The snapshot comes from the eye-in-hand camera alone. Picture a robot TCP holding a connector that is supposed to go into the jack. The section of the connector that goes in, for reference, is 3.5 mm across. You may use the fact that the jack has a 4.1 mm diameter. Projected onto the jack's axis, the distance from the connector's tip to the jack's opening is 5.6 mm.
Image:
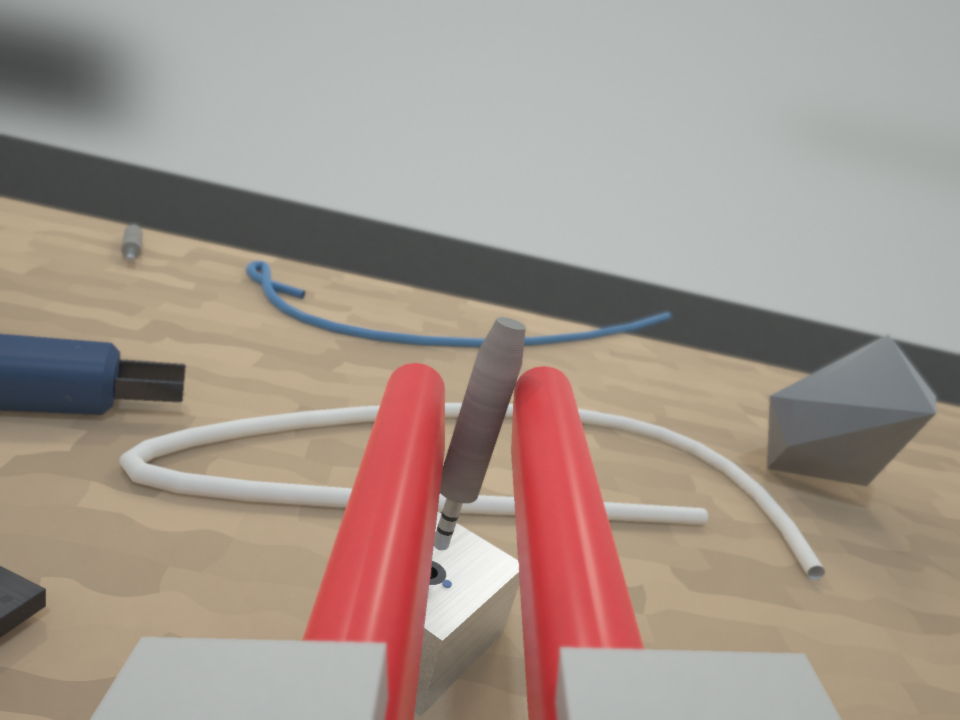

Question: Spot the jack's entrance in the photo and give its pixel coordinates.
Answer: [428, 572]
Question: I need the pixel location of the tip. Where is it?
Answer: [439, 546]
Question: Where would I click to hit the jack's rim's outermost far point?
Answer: [430, 565]
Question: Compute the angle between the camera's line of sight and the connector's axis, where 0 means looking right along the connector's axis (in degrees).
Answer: 54 degrees
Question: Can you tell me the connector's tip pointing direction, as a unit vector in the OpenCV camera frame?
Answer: [-0.27, 0.89, 0.36]
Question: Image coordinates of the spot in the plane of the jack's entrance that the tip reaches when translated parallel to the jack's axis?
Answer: [434, 568]
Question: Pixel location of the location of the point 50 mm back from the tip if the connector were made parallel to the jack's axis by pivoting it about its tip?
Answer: [498, 324]
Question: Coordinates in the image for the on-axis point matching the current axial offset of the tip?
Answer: [434, 550]
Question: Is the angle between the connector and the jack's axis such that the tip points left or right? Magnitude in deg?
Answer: Left, 2 degrees
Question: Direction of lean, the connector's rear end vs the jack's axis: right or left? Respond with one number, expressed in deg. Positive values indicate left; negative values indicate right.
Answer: -2
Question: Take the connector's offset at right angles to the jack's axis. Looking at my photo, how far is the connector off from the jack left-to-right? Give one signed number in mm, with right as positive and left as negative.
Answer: +1.0 mm
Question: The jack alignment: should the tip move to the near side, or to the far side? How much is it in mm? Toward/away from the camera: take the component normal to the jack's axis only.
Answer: Near side, 1.8 mm
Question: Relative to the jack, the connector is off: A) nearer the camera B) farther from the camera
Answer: B
